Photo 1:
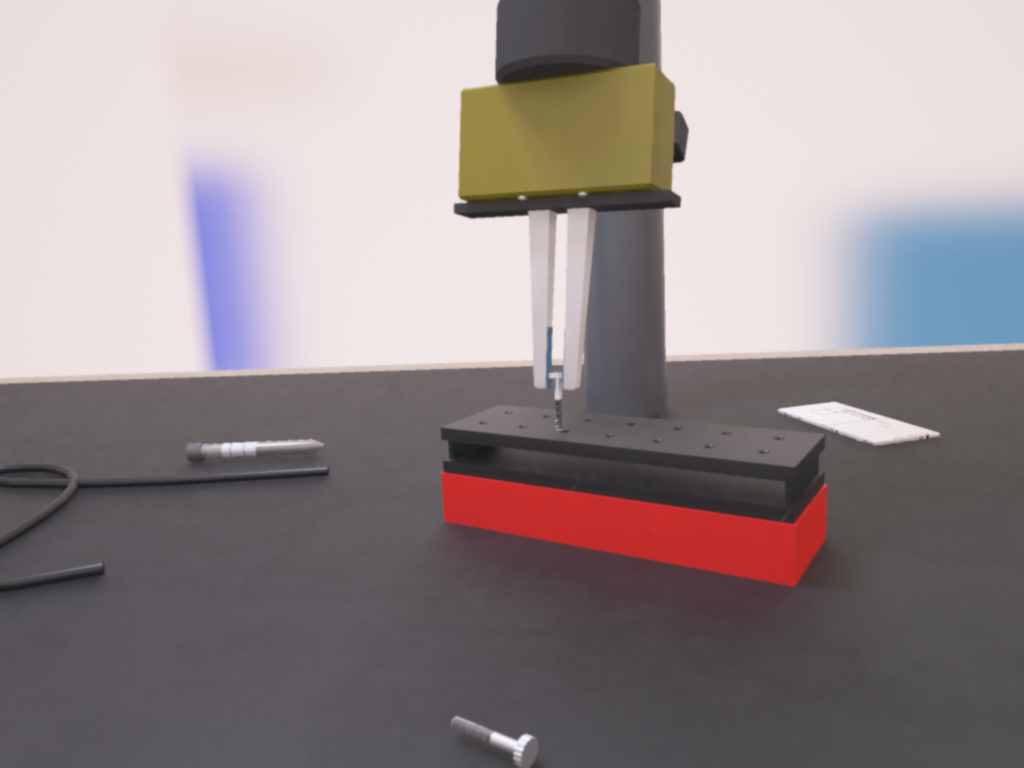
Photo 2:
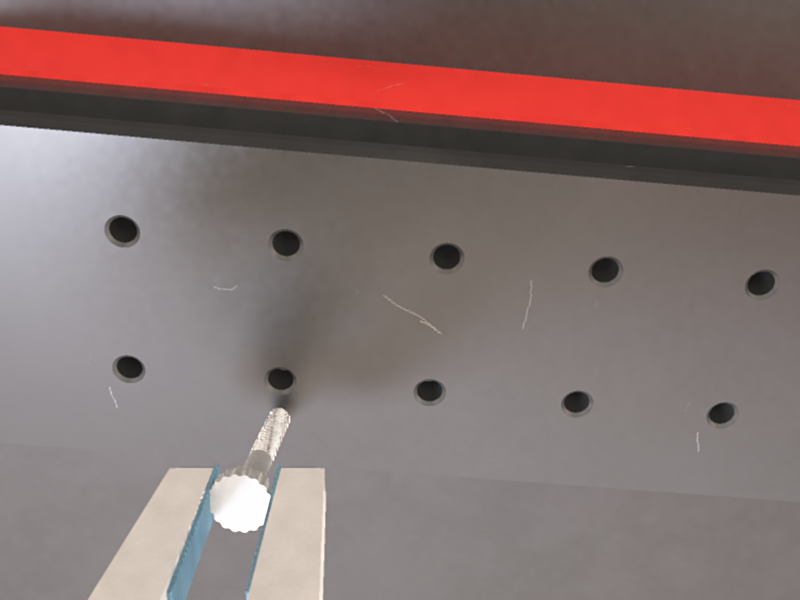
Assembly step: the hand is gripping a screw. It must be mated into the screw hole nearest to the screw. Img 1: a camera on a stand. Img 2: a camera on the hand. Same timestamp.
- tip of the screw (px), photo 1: [559, 430]
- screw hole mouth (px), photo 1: [565, 431]
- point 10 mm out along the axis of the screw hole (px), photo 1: [564, 413]
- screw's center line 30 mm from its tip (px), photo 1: [557, 373]
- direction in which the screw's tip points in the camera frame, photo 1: [0.03, 1.00, 0.00]
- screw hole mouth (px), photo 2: [280, 381]
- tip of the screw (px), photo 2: [279, 417]
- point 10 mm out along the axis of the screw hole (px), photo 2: [273, 413]
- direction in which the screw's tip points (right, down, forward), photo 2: [0.07, -0.30, 0.95]
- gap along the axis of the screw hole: 2.2 mm
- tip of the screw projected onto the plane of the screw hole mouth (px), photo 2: [280, 410]
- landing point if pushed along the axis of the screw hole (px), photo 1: [559, 434]

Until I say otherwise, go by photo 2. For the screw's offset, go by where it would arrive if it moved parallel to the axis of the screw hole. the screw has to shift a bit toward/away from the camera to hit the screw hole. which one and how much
toward, 6.3 mm

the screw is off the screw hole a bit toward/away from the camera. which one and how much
away, 6.3 mm

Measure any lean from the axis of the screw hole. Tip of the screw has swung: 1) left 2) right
2

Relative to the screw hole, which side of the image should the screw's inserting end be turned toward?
Left

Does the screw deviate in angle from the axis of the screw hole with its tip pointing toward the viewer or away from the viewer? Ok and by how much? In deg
away, 9 degrees

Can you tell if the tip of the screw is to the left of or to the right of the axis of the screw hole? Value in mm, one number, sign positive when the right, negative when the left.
1.1

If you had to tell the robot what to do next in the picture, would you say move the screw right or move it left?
I'd say move it left.

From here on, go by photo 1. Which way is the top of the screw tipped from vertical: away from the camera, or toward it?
away

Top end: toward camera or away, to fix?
toward
